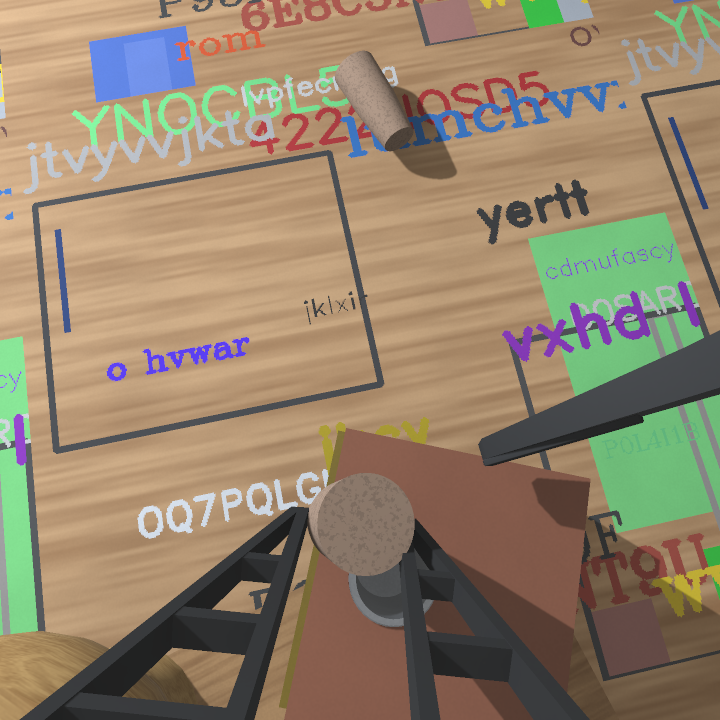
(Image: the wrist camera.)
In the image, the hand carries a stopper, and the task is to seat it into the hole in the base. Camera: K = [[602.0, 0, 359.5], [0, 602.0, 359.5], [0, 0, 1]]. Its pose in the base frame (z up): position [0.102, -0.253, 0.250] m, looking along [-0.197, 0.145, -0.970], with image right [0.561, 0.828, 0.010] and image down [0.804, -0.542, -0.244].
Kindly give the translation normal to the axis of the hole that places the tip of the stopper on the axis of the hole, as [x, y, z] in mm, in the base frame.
[21.9, 4.7, 0.0]
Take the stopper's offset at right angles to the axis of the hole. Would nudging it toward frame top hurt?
Yes
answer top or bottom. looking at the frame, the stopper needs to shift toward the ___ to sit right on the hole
bottom
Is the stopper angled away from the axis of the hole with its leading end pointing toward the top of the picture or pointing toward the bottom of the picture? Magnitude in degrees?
0°
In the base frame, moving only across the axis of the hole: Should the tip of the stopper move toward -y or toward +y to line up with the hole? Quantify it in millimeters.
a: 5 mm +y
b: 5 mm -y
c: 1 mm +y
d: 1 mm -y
a
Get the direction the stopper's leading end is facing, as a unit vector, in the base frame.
[-0.11, -0.15, -0.98]
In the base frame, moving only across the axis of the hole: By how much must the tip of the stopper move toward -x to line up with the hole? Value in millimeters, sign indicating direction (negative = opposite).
-22
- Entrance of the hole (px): (393,578)
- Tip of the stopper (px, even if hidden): (333,519)
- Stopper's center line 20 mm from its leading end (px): (347,521)
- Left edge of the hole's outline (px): (356,579)
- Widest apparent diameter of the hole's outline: 79 px
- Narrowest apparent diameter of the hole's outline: 74 px
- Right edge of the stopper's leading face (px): (360,519)
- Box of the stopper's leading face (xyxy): [306, 491, 360, 548]
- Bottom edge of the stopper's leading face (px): (333,548)
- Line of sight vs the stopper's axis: 9°
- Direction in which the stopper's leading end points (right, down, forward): [-0.20, 0.23, 0.95]
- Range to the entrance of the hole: 17.2 cm
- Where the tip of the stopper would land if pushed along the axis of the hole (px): (334,519)
